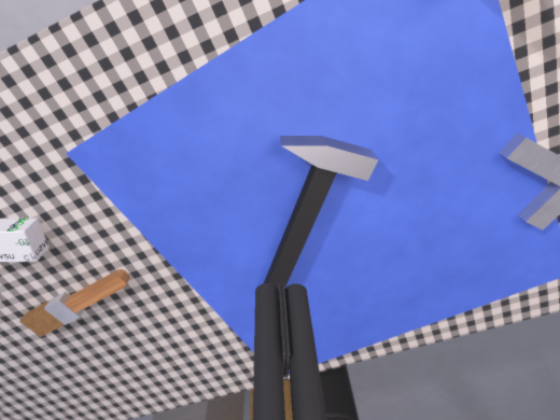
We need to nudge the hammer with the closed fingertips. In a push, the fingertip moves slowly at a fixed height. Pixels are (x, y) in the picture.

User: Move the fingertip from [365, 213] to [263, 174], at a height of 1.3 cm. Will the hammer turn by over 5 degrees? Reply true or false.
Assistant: true
